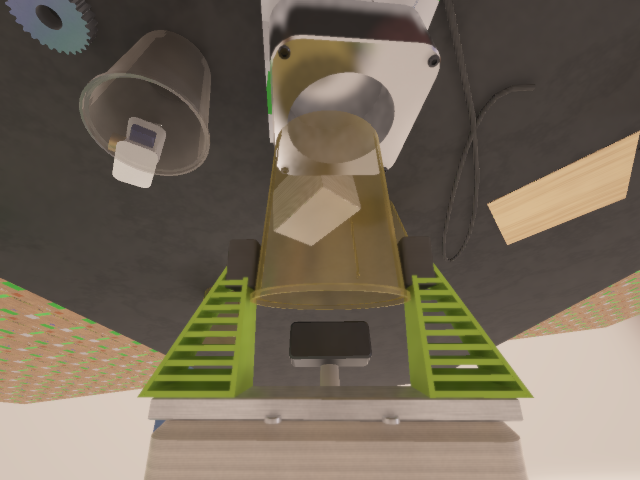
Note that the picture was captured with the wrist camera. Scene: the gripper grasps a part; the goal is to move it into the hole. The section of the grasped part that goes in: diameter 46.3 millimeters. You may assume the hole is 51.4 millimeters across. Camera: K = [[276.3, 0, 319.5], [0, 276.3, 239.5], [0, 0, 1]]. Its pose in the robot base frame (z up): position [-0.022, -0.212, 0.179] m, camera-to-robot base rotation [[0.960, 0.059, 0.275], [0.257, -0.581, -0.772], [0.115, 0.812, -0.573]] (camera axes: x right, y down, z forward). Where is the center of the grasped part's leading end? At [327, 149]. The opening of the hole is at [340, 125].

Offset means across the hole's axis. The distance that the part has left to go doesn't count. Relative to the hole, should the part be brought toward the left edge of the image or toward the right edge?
It should be brought toward the right edge.

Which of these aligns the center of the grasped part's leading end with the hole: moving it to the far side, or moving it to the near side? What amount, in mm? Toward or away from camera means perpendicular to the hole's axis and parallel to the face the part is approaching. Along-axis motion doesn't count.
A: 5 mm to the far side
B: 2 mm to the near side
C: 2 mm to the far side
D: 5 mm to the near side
C

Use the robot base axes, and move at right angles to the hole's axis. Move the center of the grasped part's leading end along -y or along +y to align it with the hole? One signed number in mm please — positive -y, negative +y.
-2

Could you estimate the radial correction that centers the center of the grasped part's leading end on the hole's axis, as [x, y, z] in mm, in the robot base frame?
[8.1, 1.9, 0.1]

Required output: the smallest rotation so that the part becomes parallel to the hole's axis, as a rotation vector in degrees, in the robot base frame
[-9, 3, 1]

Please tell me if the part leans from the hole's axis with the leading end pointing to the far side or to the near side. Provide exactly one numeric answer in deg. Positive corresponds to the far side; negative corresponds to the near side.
-7

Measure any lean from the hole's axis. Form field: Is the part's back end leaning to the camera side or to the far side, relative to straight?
The back end leans 7° to the far side.
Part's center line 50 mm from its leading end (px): [328, 255]
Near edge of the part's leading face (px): [317, 111]
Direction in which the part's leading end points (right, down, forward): [-0.01, -0.94, 0.33]
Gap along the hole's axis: 15 mm
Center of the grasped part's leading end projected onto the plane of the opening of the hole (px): [323, 126]
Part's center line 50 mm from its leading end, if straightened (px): [342, 248]
